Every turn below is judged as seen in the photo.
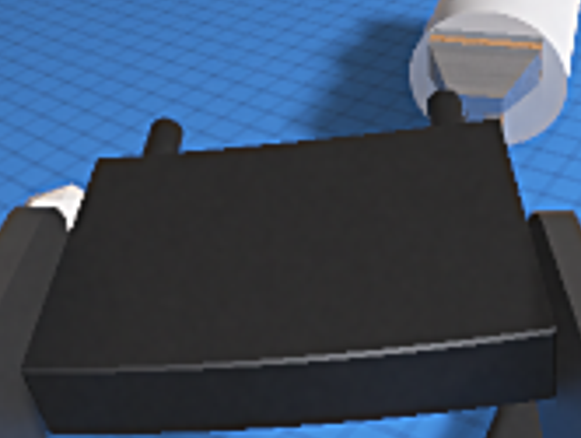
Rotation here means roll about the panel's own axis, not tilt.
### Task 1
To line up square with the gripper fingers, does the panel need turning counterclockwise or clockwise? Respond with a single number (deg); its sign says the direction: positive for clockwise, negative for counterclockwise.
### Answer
7.2

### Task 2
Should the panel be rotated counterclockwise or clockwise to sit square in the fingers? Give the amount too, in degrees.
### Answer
Clockwise, 7.2 degrees

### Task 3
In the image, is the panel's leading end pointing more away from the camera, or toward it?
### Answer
Away
